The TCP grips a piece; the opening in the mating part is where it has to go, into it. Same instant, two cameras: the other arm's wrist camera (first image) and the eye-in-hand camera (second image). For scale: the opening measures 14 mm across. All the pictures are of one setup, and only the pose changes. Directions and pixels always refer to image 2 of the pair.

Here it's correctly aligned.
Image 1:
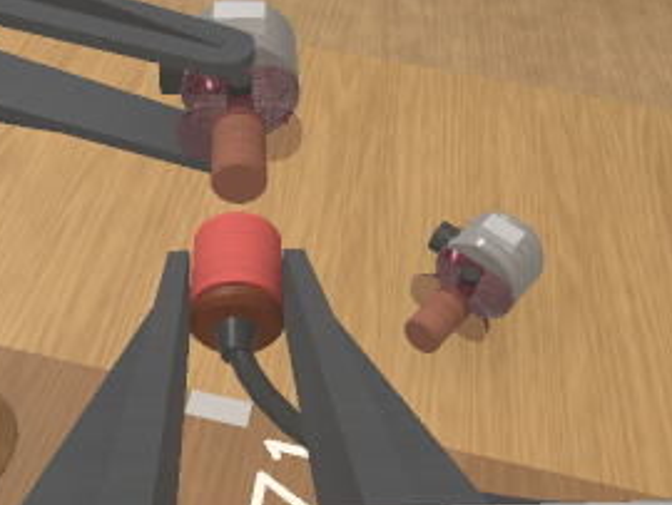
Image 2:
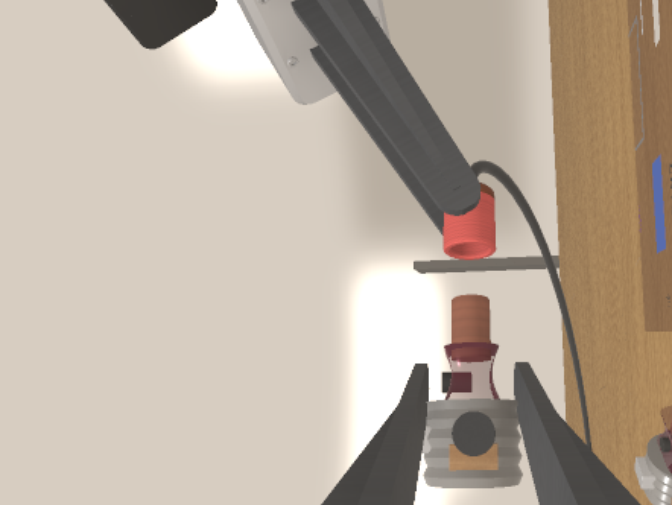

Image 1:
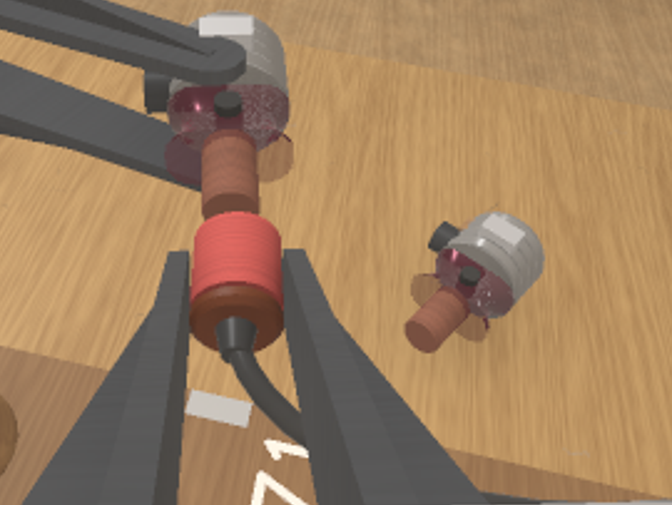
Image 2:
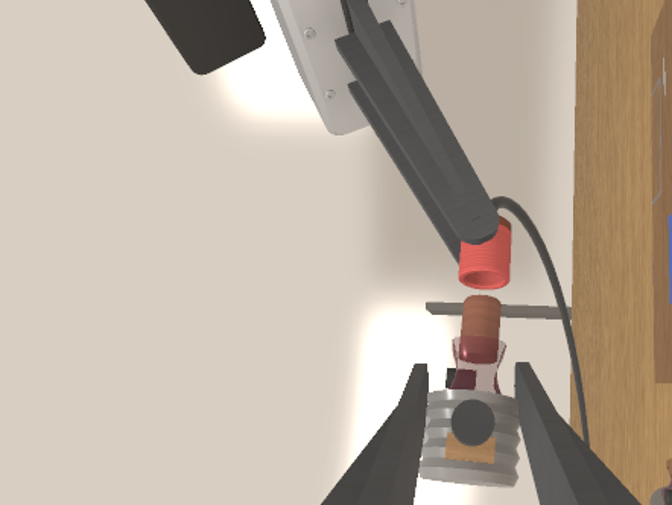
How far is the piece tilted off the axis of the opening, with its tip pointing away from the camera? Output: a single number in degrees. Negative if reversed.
+1.9
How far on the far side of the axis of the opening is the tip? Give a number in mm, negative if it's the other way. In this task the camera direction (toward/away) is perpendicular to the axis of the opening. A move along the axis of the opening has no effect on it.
-1.8
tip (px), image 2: (482, 301)
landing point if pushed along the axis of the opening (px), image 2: (484, 278)

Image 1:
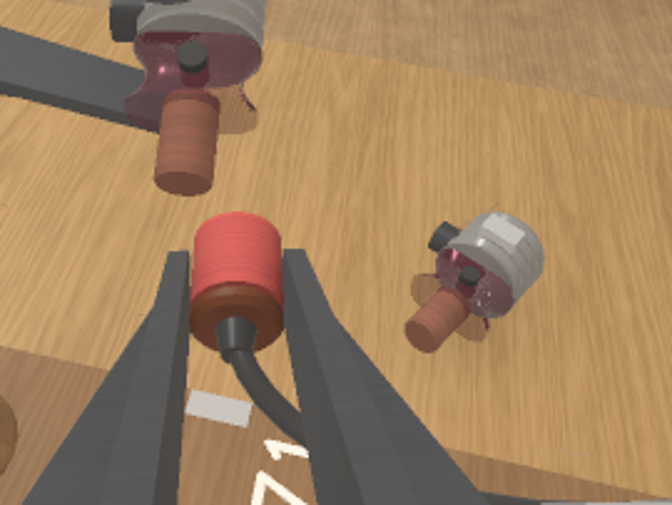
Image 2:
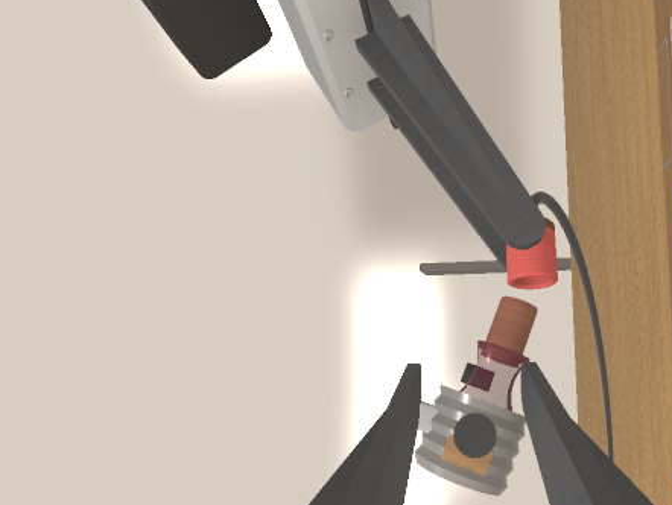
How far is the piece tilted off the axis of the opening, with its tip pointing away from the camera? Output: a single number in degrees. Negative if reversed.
-1.2
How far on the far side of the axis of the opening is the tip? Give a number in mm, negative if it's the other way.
-13.2
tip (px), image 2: (519, 303)
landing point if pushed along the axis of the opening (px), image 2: (518, 272)

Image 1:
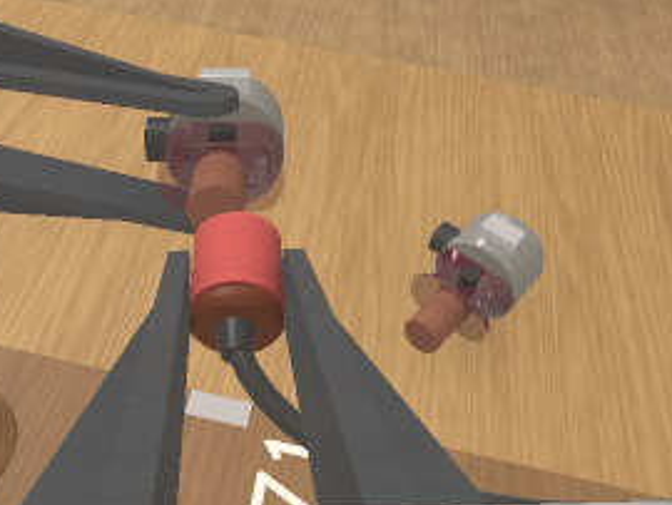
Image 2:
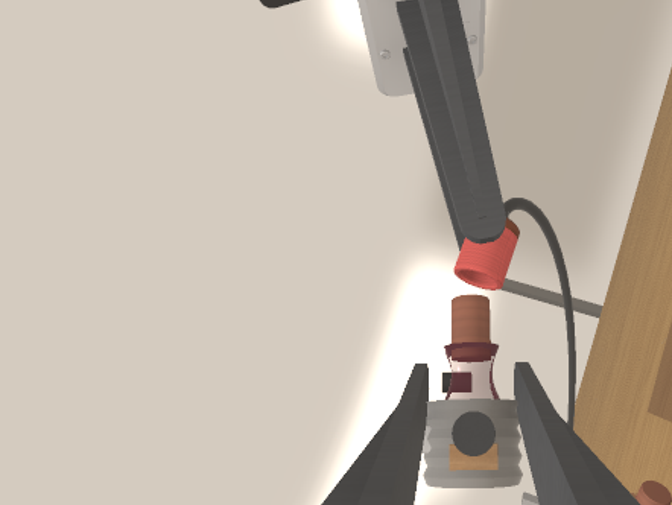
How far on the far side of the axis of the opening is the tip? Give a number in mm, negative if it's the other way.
-5.3
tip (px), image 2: (470, 299)
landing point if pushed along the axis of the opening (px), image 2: (479, 275)

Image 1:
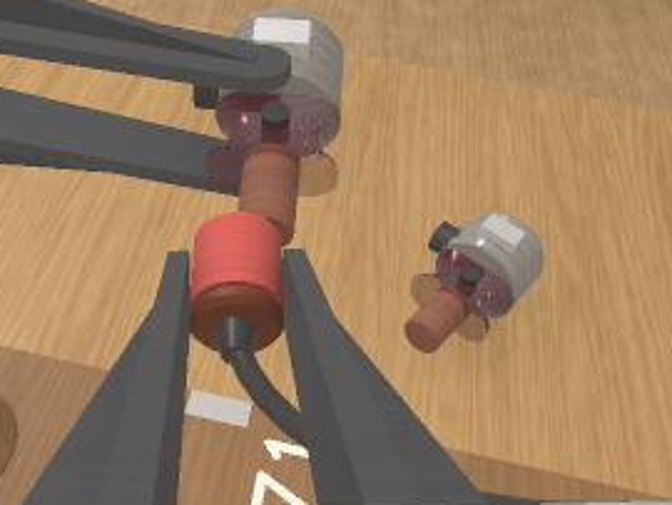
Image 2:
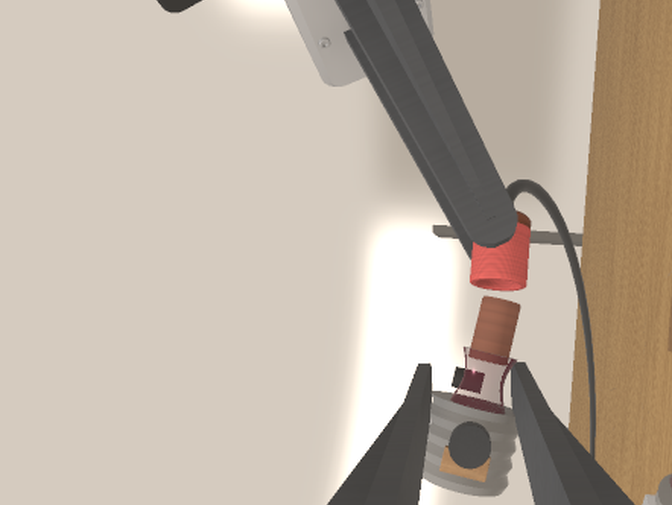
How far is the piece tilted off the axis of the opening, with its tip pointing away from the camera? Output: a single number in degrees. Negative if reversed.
-5.8
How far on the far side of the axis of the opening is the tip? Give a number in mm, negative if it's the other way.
+6.0
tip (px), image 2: (502, 300)
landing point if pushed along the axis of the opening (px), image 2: (502, 289)

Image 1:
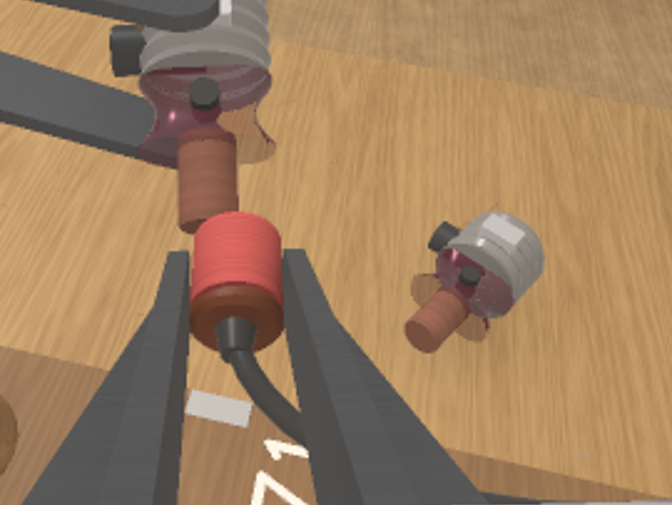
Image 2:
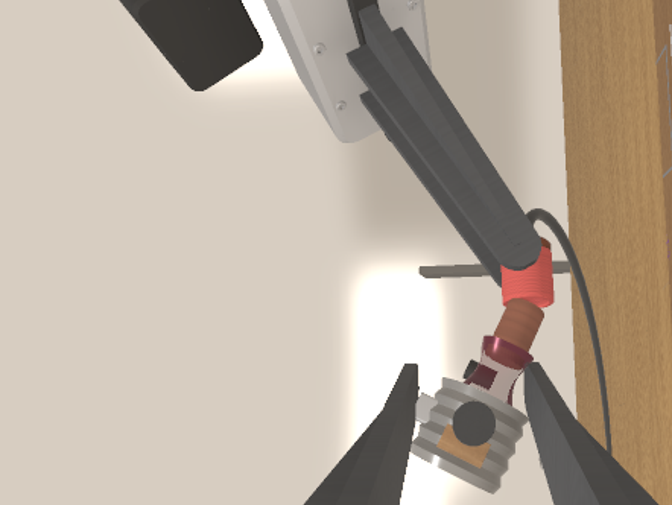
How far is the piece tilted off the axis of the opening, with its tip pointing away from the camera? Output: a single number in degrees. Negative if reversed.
+6.2
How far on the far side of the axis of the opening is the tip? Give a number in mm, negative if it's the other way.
-6.5
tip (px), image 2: (527, 307)
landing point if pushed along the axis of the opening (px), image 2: (526, 299)
